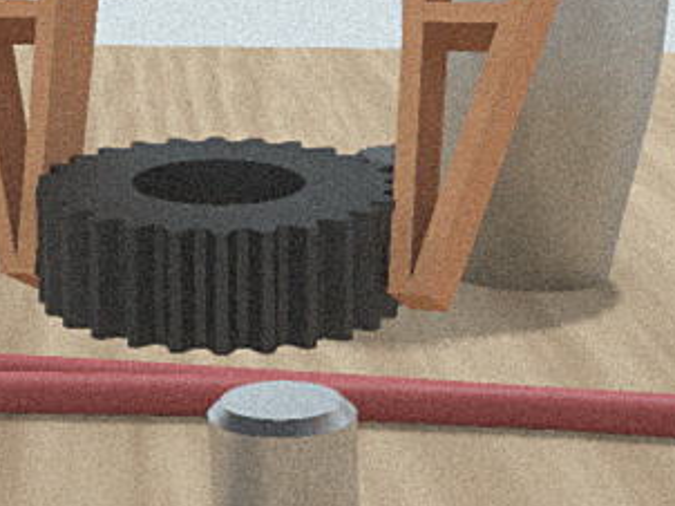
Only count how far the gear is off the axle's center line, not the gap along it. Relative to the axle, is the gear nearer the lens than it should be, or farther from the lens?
Farther

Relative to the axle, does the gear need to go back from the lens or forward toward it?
Forward toward the lens, 1.8 mm.

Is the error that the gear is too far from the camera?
Yes

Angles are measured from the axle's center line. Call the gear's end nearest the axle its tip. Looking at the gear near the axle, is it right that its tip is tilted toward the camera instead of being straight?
No

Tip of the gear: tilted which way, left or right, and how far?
2° to the left

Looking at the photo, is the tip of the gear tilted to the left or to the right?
To the left.

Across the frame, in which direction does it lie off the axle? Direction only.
left

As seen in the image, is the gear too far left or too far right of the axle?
Too far left

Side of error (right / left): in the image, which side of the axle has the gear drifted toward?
Left
